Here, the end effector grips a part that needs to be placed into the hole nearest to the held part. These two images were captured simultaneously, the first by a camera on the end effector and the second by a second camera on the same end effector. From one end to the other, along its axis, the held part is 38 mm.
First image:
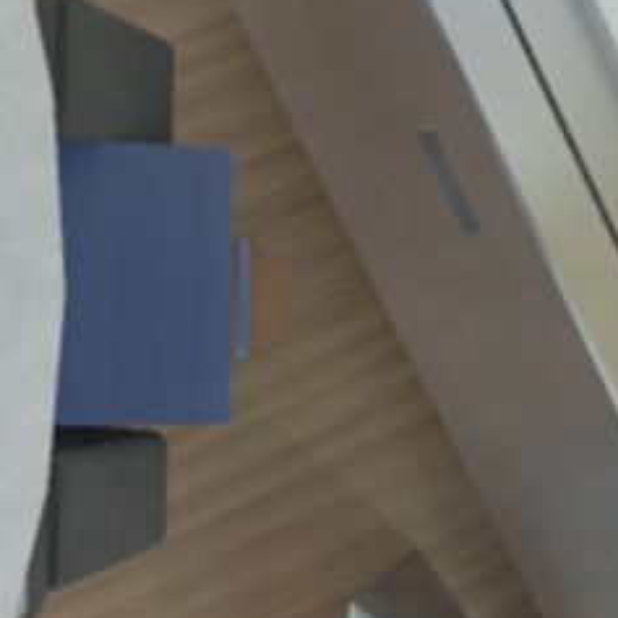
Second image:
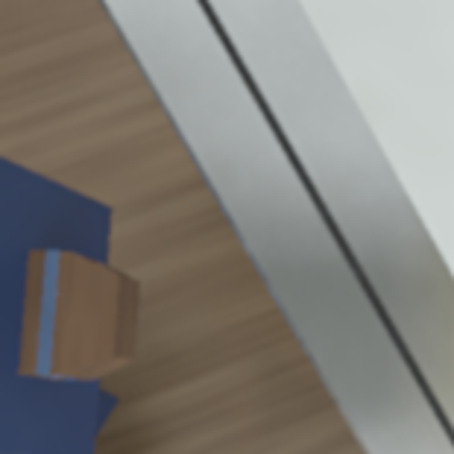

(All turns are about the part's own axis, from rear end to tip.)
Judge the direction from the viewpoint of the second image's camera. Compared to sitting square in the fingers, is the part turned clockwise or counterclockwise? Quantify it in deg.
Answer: Clockwise, 8°
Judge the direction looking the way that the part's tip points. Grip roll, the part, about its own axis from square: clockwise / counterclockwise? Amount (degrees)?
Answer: Counterclockwise, 8°
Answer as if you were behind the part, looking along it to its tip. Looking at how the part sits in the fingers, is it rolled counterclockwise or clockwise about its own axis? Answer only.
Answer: Counterclockwise
